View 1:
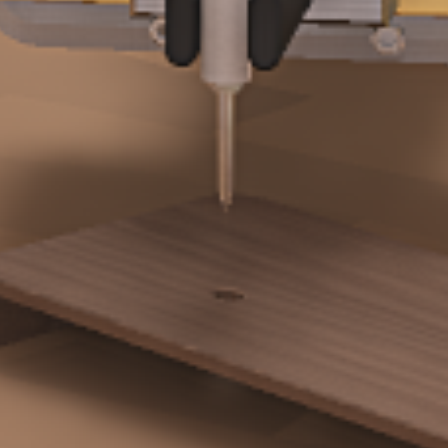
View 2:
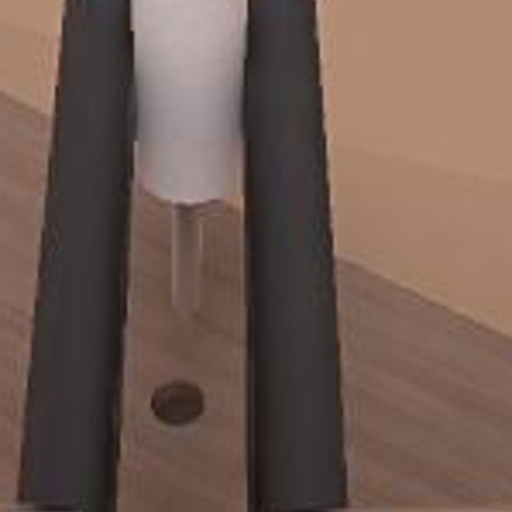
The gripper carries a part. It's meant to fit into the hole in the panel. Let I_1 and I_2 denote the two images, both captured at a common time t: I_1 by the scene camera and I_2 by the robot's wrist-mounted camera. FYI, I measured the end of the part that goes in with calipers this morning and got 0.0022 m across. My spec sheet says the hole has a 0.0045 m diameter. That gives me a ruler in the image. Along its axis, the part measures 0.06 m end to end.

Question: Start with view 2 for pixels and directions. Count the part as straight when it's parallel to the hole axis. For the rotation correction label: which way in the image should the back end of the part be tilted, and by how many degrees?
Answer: Left, 2°

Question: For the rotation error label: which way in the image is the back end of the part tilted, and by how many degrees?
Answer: Right, 2°

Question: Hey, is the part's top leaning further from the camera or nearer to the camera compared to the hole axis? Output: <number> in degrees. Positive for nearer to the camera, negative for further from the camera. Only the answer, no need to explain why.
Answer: +2

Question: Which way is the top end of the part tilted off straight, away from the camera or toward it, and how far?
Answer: Toward the camera, 2 degrees
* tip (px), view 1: (225, 211)
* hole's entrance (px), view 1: (228, 294)
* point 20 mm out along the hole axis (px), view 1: (234, 156)
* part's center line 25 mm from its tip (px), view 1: (226, 36)
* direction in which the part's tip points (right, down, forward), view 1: [0.01, 0.99, 0.13]
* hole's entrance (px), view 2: (177, 401)
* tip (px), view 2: (185, 325)
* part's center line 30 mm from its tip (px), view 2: (189, 50)
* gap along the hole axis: 1.18 cm
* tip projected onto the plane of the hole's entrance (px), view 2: (190, 409)
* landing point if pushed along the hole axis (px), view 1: (221, 291)

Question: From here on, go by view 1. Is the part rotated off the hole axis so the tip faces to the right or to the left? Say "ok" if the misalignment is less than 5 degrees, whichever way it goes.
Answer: ok

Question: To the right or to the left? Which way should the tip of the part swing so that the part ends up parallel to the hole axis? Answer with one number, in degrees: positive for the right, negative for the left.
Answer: -2

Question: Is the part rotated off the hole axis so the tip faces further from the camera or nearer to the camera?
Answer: nearer
